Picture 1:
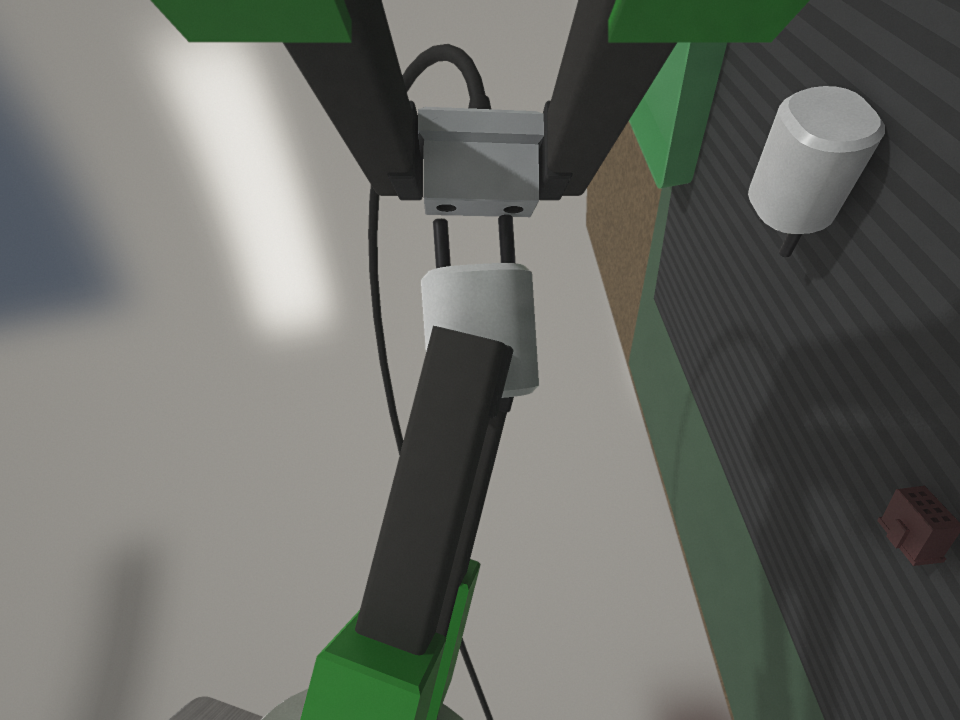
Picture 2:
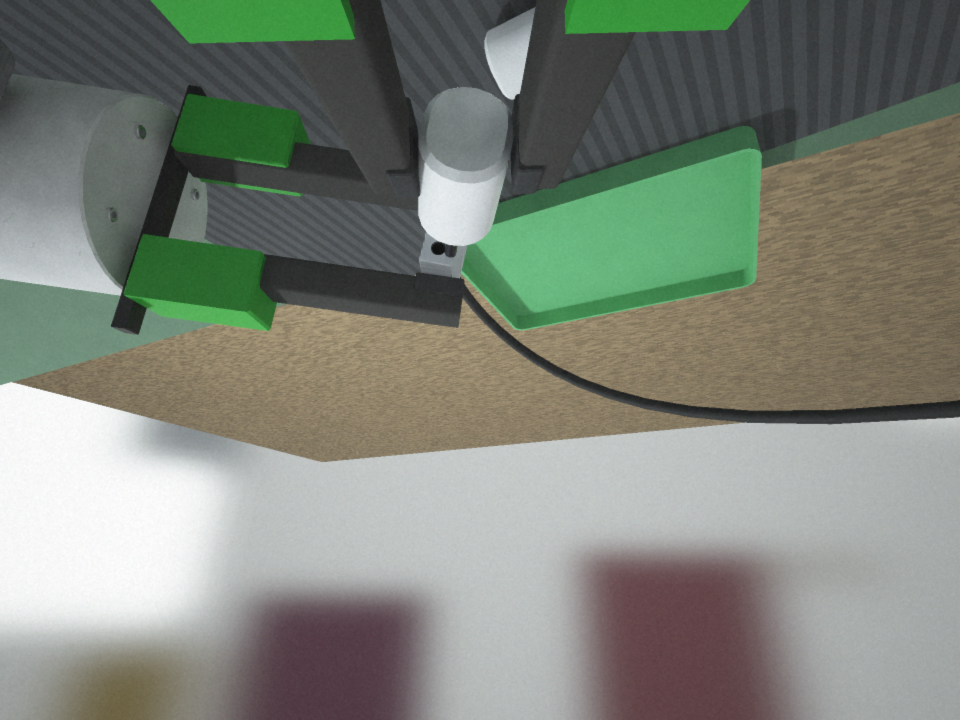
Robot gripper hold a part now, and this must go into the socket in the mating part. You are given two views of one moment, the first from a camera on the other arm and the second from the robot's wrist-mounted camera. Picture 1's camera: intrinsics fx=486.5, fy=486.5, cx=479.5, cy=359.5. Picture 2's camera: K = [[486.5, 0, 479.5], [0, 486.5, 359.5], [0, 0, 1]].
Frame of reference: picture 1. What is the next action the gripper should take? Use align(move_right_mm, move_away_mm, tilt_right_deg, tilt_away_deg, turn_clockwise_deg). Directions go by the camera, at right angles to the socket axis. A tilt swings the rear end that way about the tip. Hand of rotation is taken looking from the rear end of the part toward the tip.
align(2.1, -4.5, -4, -5, 2)
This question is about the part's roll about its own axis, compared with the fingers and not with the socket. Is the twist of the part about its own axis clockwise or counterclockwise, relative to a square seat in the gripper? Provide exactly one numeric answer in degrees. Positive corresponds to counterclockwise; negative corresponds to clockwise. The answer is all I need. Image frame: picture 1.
-11.4
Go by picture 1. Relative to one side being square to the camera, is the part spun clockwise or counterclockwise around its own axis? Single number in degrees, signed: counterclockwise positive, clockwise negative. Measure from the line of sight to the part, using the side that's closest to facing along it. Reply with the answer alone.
-2.6
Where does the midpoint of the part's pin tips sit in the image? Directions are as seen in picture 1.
(472, 217)
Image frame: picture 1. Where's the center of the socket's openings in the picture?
(480, 208)
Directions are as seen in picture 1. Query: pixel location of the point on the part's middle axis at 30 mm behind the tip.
(479, 320)
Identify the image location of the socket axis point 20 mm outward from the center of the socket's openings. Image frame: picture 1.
(480, 279)
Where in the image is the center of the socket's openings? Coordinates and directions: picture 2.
(444, 225)
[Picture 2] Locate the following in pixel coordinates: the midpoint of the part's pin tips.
(455, 231)
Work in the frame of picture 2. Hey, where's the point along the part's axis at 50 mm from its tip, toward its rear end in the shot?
(467, 132)
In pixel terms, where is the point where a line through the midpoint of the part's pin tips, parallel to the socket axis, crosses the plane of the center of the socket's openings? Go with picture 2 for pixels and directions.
(455, 232)
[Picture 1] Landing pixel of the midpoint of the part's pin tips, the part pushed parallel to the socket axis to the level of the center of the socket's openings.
(472, 214)
